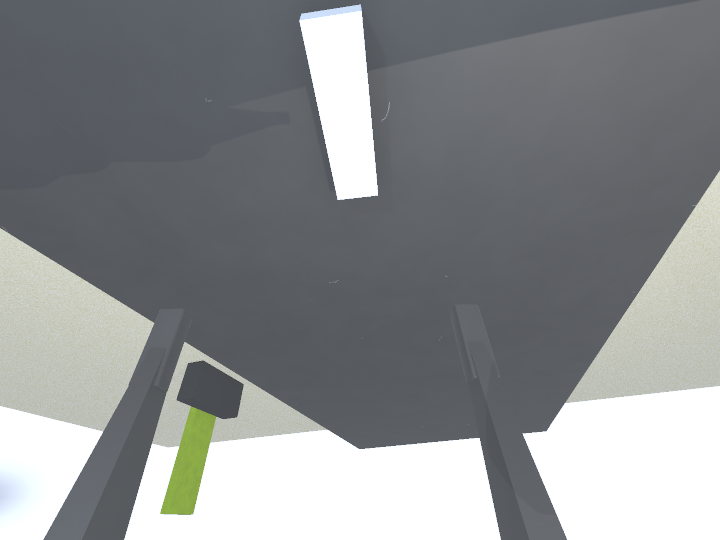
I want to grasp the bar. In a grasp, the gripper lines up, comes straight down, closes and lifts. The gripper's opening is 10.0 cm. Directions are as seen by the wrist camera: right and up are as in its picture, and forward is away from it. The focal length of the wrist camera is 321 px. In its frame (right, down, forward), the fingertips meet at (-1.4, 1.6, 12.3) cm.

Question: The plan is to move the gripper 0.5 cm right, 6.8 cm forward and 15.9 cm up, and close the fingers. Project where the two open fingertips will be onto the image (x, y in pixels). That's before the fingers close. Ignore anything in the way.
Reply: (259, 27) and (427, 30)

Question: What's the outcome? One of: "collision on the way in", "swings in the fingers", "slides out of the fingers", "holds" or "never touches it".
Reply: holds
